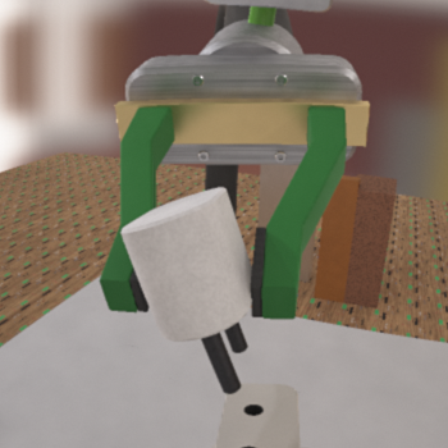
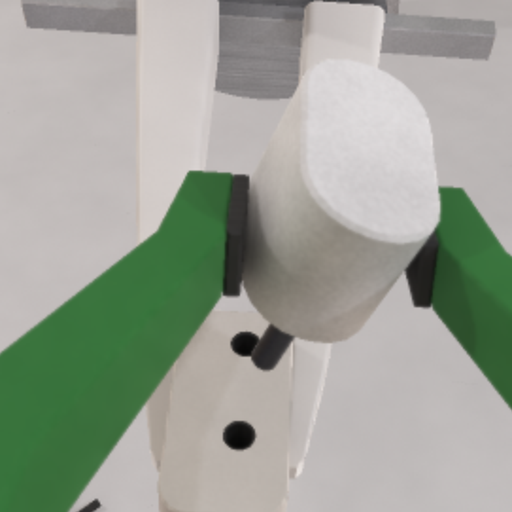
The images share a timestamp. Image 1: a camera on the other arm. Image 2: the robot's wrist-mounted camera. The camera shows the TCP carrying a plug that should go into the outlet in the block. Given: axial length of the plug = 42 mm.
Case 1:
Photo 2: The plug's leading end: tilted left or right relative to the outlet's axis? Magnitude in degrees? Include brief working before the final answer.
Leading end at (265, 312)
30 mm back along its center line: (337, 195)
If it were straight, that would be at (275, 184)
The difference has a component of 62.7 px right
At about 6.83 px/mm, that's 62.7 / 6.83 = 9.2 mm
Its rear end leans asin(9.2 / 30) = 18° that way, so its leading end points left
Answer: Left, 18 degrees
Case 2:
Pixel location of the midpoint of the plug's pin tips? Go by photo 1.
(237, 368)
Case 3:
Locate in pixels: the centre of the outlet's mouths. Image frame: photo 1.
(251, 430)
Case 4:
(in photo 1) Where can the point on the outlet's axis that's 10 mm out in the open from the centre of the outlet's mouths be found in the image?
(250, 401)
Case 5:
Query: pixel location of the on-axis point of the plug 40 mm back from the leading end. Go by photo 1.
(179, 213)
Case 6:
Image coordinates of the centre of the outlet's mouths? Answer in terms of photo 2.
(242, 387)
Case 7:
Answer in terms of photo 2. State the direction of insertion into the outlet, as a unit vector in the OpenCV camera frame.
[-0.08, 0.74, 0.67]
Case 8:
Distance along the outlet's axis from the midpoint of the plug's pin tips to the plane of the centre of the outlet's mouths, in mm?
20.6 mm
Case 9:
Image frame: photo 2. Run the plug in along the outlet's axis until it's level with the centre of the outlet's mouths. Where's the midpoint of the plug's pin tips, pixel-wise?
(260, 383)
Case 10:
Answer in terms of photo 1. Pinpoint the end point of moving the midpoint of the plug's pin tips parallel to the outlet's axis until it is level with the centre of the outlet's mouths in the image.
(239, 432)
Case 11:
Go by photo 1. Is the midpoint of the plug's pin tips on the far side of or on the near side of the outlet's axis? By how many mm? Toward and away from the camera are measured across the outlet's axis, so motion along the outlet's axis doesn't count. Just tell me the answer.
Near side, 0.8 mm
